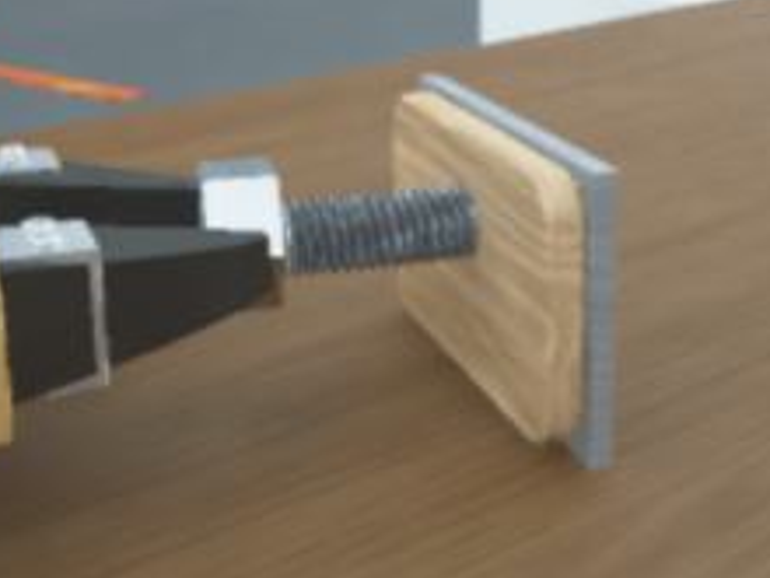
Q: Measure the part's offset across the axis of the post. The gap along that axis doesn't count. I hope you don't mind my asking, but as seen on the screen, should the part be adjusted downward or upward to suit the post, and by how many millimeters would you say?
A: Downward, 1.8 mm
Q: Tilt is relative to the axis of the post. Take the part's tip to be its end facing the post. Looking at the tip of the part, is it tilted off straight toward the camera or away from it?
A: Toward
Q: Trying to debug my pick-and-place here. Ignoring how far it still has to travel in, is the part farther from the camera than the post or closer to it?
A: Closer
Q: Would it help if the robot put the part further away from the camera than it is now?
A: Yes
